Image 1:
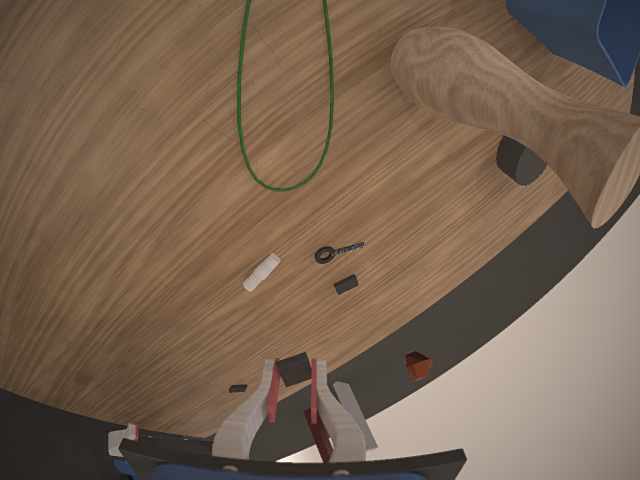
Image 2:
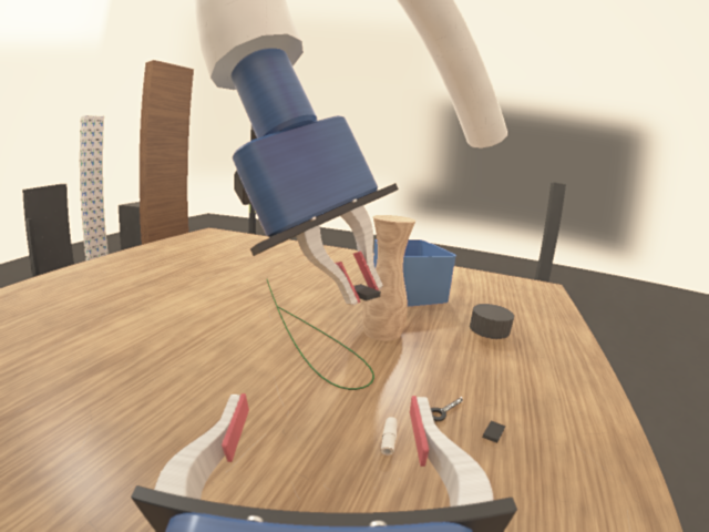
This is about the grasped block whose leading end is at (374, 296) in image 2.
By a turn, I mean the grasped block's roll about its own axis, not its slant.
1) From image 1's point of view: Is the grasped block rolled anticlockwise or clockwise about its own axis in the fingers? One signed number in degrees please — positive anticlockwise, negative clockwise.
19
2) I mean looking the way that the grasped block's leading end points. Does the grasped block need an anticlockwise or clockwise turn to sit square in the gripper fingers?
clockwise
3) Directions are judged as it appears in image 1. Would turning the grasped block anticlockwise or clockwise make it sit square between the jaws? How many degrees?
clockwise, 19°
